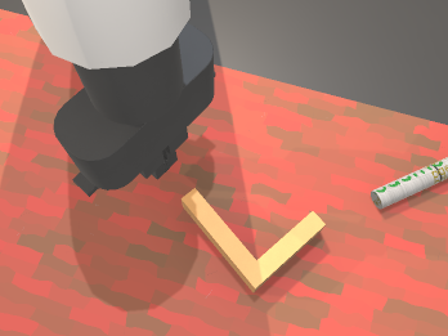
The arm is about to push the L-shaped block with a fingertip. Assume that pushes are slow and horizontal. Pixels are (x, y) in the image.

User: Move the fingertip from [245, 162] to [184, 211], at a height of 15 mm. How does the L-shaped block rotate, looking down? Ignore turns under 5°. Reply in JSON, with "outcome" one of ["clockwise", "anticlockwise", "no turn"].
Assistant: {"outcome": "anticlockwise"}

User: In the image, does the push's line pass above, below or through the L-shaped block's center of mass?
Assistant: Above it

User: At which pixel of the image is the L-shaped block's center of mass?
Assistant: [250, 241]
